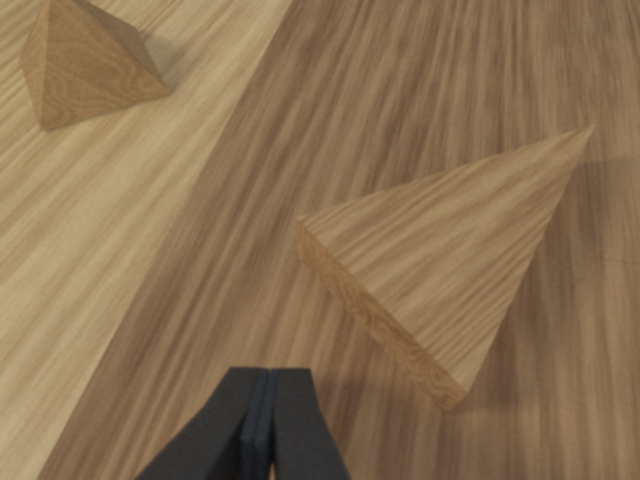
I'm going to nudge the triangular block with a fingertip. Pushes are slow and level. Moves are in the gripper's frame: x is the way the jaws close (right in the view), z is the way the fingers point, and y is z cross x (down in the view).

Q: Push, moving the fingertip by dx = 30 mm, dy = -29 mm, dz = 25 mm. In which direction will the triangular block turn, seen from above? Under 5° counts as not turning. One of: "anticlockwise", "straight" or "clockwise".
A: clockwise

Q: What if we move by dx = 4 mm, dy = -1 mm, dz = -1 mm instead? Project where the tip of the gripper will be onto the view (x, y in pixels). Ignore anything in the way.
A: (285, 388)

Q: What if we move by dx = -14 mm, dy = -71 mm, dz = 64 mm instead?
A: (250, 131)
